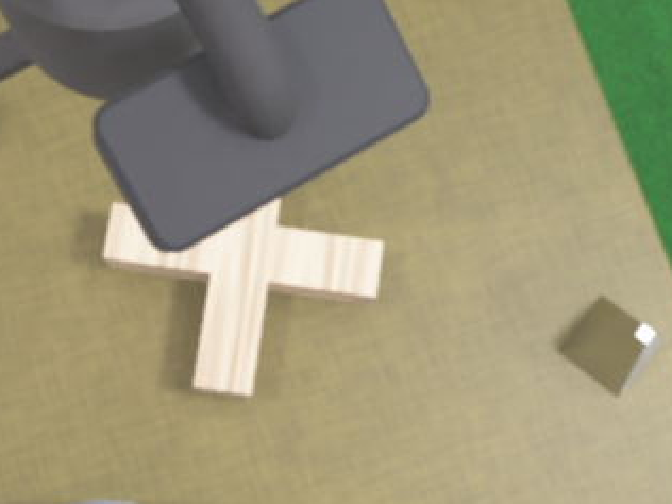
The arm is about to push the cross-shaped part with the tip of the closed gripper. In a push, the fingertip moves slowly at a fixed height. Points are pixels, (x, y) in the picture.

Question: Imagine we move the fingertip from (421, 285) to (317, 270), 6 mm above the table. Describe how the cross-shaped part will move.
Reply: It slides along with almost no turn.
